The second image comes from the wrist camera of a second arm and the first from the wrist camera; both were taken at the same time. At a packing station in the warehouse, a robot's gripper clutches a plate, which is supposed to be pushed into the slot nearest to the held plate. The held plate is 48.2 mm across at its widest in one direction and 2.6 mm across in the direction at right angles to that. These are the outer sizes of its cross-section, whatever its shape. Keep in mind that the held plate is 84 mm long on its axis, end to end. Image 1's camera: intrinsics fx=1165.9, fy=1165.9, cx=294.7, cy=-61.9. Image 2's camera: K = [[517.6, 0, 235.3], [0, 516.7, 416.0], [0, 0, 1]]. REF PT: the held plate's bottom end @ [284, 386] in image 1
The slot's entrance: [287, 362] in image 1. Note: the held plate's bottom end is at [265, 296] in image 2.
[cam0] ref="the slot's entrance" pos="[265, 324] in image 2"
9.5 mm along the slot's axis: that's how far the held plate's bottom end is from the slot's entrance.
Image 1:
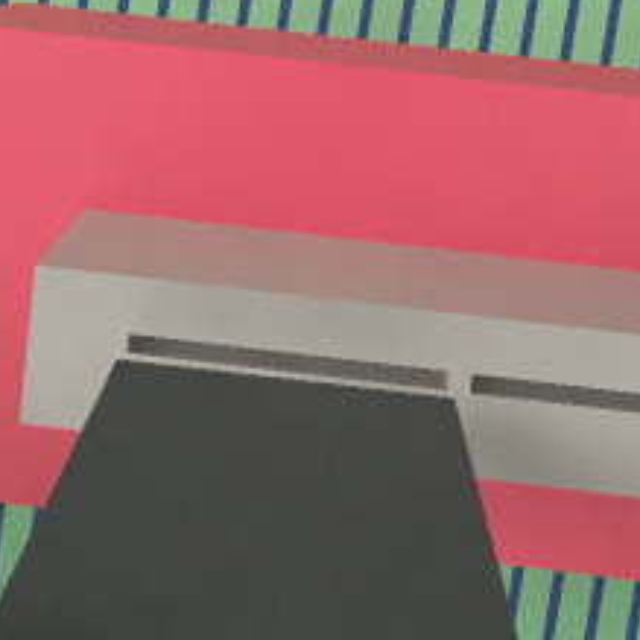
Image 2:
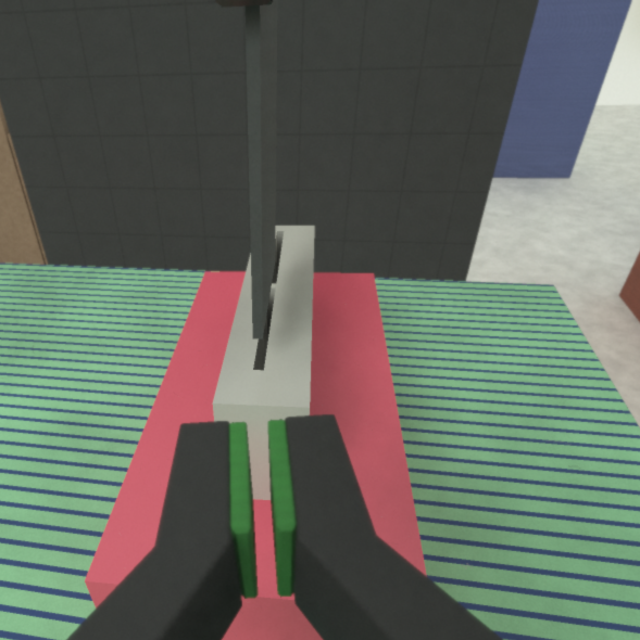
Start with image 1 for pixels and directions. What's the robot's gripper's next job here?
It's lined up and straight, so slide it straight in.
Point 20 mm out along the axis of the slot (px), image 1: [281, 417]
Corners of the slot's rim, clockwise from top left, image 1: [128, 333], [449, 371], [447, 390], [126, 353]
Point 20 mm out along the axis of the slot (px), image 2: [265, 261]
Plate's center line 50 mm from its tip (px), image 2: [264, 98]
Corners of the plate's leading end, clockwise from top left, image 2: [267, 261], [275, 262], [262, 339], [252, 339]
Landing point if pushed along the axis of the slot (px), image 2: [265, 324]
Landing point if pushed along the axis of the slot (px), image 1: [286, 361]
